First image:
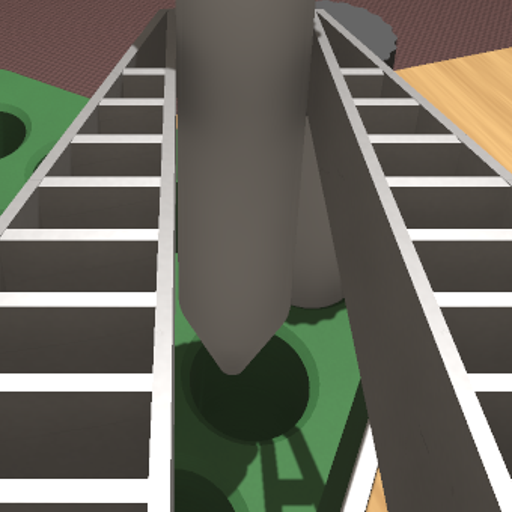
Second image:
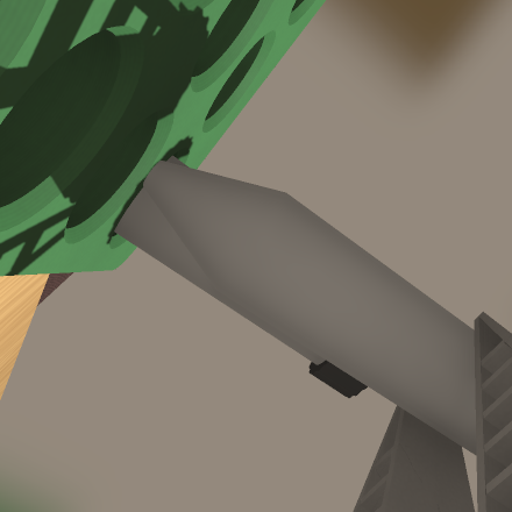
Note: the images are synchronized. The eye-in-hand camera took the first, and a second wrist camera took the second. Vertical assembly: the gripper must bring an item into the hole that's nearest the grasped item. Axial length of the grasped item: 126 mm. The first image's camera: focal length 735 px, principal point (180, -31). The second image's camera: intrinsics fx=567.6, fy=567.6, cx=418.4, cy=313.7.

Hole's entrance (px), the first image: (249, 374)
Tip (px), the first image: (231, 362)
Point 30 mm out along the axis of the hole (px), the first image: (255, 280)
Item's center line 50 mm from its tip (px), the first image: (238, 187)
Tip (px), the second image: (152, 173)
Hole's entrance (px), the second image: (122, 176)
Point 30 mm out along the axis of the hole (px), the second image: (260, 272)
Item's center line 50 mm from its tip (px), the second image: (369, 321)
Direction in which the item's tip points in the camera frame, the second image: [-0.77, -0.55, -0.32]
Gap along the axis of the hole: 4.0 mm
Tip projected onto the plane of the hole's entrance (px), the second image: (132, 159)
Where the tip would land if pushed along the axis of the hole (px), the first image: (231, 374)
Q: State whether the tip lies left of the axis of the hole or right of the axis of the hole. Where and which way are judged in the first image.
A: Left
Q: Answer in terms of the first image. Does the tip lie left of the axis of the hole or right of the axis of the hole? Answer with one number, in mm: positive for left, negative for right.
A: 4.1
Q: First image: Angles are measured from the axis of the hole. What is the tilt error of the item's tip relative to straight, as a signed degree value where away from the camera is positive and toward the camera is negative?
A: -1.5°
